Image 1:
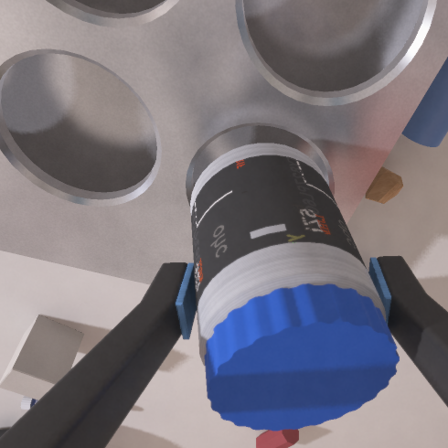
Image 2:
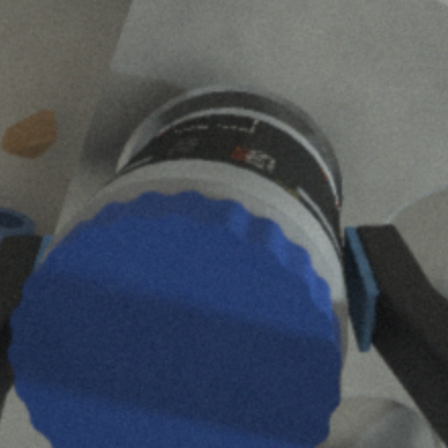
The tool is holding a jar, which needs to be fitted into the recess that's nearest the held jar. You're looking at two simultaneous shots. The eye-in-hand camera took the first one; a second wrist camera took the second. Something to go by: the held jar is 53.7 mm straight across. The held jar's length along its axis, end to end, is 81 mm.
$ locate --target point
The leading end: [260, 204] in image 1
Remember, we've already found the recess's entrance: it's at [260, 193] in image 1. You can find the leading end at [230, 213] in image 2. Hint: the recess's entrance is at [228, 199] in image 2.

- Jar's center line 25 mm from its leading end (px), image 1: [270, 245]
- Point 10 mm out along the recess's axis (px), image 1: [260, 208]
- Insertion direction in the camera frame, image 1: [-0.02, -0.71, 0.71]
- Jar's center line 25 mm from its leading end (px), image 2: [217, 247]
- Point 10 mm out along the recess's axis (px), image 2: [230, 210]
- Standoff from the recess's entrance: 8.5 mm
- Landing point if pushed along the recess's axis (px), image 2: [228, 202]
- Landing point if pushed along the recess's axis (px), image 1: [260, 191]
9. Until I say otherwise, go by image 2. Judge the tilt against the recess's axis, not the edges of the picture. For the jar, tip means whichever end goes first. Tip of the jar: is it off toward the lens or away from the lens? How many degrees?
Away from the lens, 2°
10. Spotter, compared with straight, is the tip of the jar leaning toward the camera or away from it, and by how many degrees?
Away from the camera, 2°
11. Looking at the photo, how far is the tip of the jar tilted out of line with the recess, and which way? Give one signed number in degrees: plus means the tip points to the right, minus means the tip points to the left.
9°
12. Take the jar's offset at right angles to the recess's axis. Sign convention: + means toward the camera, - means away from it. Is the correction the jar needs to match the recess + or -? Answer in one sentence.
The correction is +.
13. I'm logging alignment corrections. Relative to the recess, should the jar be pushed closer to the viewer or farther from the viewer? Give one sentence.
It should be pushed closer to the viewer.
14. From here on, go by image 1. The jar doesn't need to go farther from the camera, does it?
Yes, it does.
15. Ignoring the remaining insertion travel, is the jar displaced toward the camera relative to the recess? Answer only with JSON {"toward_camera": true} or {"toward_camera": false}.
{"toward_camera": true}
